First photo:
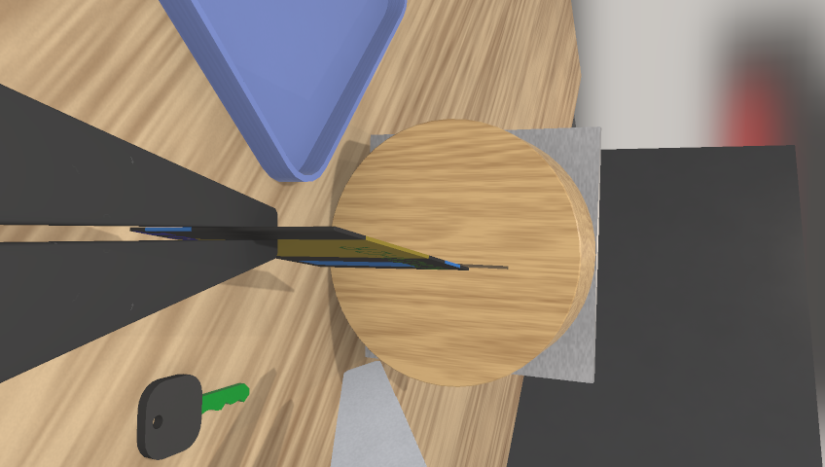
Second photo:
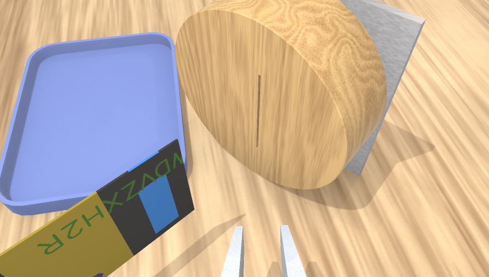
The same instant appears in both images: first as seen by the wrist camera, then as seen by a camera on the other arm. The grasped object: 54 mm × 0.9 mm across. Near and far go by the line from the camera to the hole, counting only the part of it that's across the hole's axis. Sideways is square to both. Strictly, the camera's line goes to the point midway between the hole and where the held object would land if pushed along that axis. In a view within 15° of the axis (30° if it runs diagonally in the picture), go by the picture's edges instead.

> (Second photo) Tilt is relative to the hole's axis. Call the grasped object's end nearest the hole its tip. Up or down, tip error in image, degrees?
Down 7°

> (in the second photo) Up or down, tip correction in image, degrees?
Up 7°

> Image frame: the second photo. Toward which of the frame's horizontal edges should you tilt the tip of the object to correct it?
Toward the top edge

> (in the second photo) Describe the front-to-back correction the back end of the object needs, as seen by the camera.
Leaning toward the camera

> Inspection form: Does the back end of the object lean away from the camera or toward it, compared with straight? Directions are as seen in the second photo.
The back end leans 4° away from the camera.

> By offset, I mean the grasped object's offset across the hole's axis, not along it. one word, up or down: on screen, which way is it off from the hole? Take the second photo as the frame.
up

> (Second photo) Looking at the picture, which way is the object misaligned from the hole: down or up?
Up
